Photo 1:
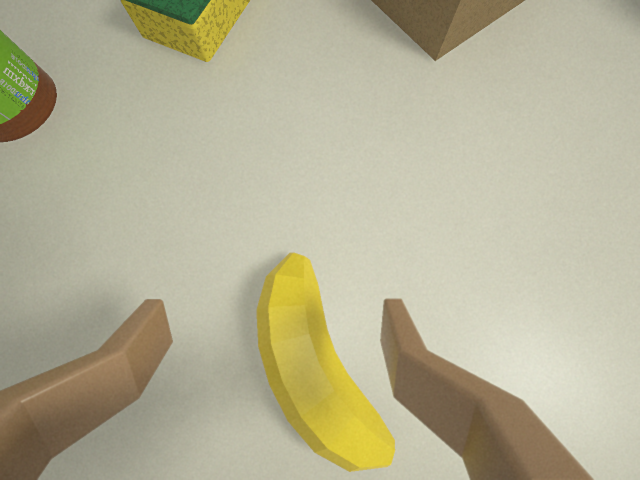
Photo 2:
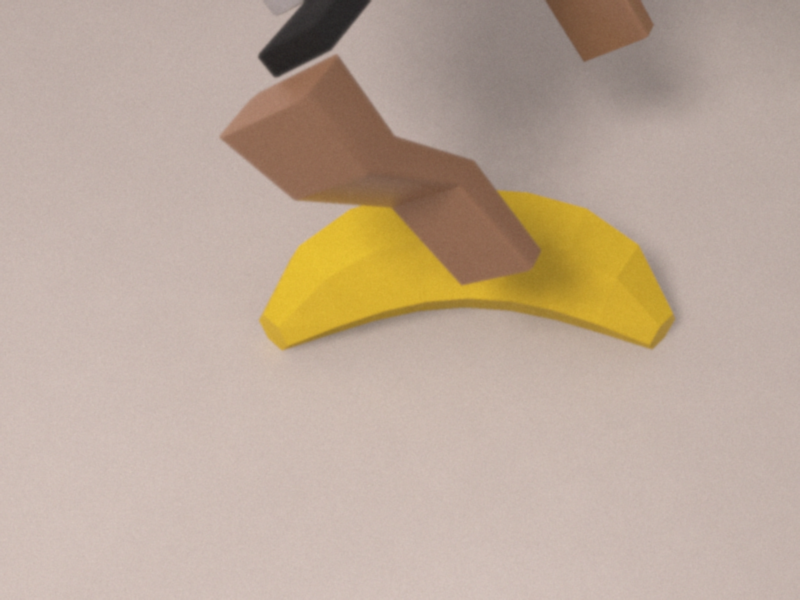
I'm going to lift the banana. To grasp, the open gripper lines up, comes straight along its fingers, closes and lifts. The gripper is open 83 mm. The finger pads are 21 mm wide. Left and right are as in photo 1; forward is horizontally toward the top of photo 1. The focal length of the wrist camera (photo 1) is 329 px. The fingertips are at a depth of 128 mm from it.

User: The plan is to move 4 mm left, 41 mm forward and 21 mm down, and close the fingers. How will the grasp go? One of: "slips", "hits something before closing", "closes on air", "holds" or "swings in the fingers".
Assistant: closes on air

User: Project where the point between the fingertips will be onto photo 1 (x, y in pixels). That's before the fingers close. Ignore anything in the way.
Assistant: (275, 236)

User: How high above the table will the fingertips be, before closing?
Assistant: 35 mm

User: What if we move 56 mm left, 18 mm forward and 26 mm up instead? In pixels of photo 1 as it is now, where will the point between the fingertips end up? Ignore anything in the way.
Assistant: (94, 262)

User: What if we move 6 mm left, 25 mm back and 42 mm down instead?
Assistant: (271, 376)

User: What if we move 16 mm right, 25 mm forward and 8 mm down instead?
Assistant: (317, 263)

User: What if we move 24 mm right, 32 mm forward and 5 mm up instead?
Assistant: (336, 237)
